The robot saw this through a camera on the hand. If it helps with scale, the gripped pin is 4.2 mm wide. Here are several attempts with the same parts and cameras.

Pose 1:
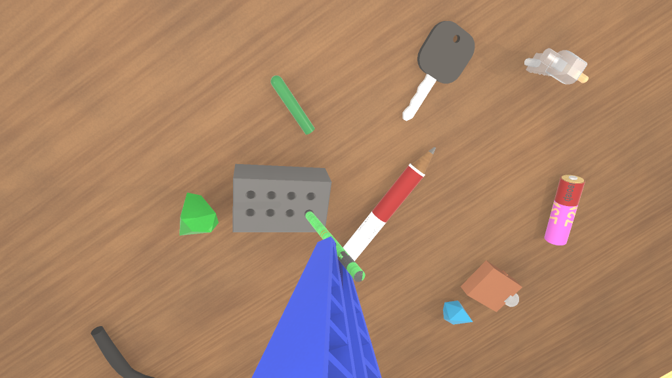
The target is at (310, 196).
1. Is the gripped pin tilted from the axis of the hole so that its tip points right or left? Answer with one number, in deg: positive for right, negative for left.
-10.6
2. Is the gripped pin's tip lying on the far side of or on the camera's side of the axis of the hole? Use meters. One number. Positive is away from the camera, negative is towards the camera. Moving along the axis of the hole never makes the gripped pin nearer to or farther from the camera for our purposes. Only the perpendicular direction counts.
+0.0011
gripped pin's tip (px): (308, 214)
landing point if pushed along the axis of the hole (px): (304, 200)

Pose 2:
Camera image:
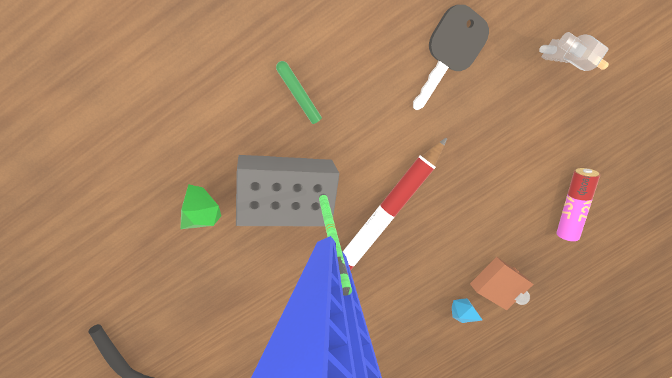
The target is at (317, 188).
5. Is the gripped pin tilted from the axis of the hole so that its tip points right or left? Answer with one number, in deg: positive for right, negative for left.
+3.8
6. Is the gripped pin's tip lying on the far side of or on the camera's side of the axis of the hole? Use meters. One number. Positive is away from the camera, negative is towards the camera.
+0.0006
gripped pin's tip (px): (323, 197)
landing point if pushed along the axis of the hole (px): (319, 189)

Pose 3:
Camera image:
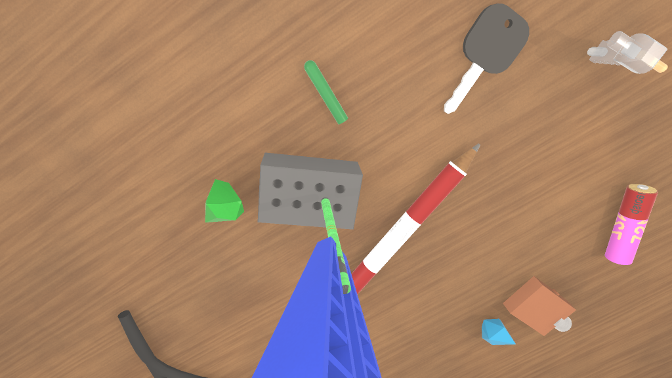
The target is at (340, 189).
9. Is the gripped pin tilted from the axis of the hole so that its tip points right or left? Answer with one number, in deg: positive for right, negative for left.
-2.7
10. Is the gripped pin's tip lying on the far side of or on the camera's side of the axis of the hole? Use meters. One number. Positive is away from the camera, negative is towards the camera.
+0.0023
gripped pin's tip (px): (325, 201)
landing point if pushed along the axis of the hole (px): (324, 196)

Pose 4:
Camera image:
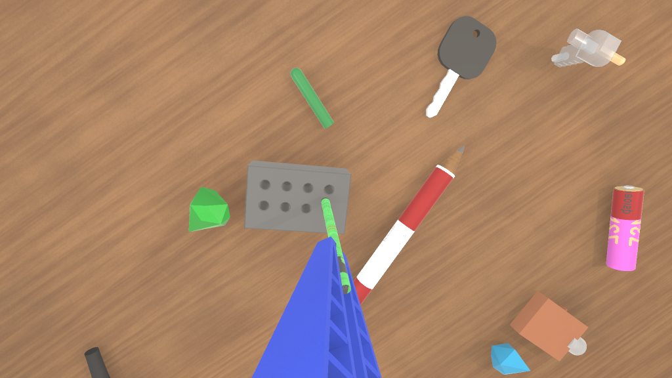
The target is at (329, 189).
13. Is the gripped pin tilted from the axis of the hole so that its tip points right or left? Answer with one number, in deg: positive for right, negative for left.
-1.5
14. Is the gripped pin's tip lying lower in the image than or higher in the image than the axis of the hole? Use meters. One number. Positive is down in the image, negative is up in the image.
+0.0052
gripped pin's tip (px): (325, 201)
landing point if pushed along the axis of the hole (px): (324, 200)

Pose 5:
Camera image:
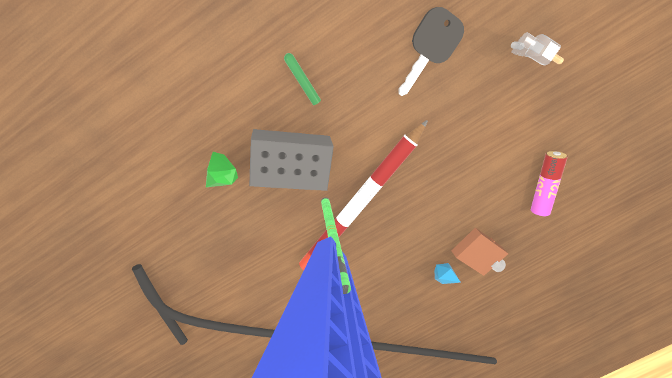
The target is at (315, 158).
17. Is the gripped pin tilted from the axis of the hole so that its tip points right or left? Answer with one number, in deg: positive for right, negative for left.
0.0
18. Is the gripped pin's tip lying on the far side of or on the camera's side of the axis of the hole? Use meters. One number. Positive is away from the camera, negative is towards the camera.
0.0000
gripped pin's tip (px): (325, 201)
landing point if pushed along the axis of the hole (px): (315, 158)

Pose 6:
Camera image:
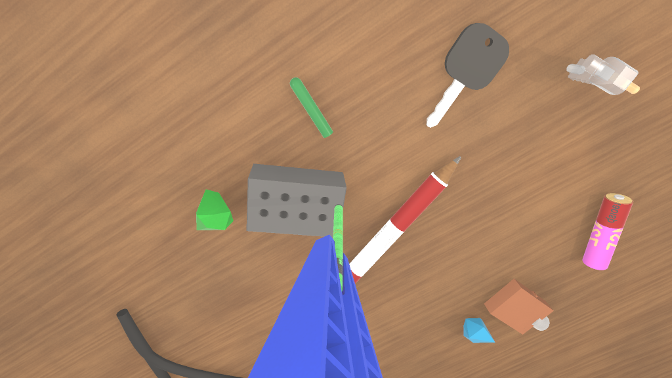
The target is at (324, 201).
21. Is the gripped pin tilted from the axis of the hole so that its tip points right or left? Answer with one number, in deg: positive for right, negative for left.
+5.1
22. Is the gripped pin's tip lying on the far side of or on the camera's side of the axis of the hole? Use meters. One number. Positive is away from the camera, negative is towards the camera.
-0.0011
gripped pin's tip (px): (338, 207)
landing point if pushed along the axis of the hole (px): (337, 197)

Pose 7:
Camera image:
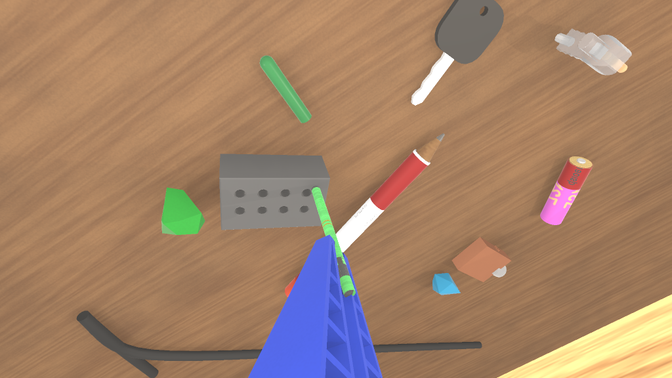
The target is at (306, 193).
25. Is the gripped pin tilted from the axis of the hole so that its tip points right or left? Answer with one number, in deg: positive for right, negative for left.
-0.4
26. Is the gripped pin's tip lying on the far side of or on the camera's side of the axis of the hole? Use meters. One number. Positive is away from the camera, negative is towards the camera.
-0.0020
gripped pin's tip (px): (315, 189)
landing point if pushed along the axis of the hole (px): (315, 187)
